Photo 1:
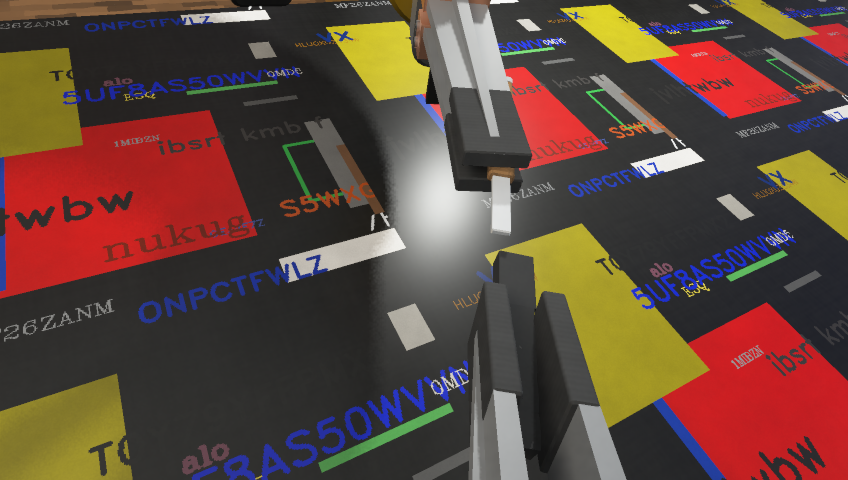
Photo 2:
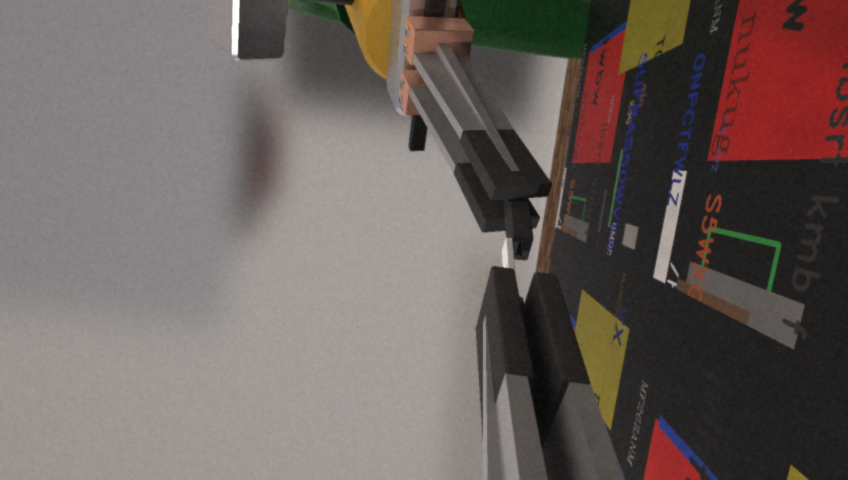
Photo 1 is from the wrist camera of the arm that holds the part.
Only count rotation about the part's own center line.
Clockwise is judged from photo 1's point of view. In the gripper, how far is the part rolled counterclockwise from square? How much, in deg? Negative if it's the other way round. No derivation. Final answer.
-3
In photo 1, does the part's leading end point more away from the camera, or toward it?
Away
